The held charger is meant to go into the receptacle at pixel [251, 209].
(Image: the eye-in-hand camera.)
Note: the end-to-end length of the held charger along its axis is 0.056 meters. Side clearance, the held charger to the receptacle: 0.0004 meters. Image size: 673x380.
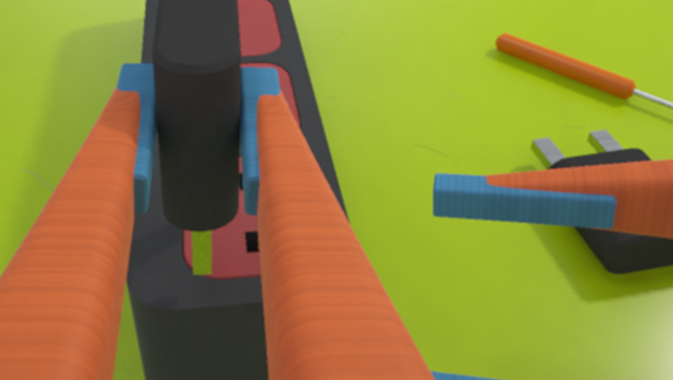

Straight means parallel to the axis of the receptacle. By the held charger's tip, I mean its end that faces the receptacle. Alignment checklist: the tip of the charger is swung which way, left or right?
left
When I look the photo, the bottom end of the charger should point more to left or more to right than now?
right
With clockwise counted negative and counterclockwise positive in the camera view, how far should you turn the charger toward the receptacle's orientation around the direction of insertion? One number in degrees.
+2°
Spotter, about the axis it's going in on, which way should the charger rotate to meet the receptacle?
Counterclockwise
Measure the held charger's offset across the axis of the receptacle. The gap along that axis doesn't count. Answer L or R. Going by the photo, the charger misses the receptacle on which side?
L
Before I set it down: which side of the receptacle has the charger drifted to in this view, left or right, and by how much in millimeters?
Left, 12.0 millimeters
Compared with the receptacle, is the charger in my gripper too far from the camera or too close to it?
It's too close to the camera.
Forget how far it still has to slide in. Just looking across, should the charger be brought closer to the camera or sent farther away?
farther away
